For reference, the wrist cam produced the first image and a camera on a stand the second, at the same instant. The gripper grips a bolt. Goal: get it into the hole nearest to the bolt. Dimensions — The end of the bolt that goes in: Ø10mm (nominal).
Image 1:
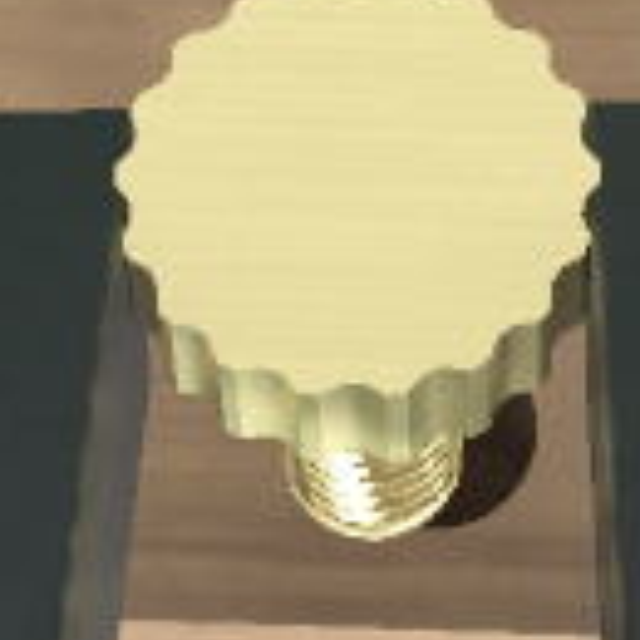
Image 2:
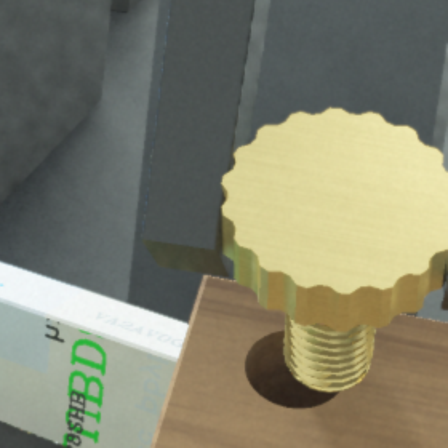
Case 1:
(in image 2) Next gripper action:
Swing the bolt's rear end 6.0° away from the camera, pivoting on its tip. Move the bolt 4 mm left and 2 mm towards the camera. Then push it straight in.
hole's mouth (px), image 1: (435, 428)
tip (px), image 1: (373, 458)
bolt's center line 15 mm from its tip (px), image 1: (365, 321)
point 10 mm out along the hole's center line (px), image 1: (432, 356)
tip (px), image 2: (327, 357)
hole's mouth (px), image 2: (295, 368)
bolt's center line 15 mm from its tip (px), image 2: (333, 280)
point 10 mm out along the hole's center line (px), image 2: (299, 311)
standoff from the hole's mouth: 1 mm
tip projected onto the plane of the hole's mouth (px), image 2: (327, 360)
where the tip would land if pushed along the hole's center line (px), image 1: (374, 462)

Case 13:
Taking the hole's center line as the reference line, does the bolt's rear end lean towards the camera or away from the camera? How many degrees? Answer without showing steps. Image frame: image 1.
6.0° away

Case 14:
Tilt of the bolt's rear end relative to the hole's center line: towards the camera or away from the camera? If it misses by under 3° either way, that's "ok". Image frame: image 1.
away

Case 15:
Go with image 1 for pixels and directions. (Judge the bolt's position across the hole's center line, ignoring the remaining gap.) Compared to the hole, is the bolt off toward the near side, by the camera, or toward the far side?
Toward the near side, 2 mm.

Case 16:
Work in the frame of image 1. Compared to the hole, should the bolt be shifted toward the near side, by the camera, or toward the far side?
Toward the far side, 2 mm.
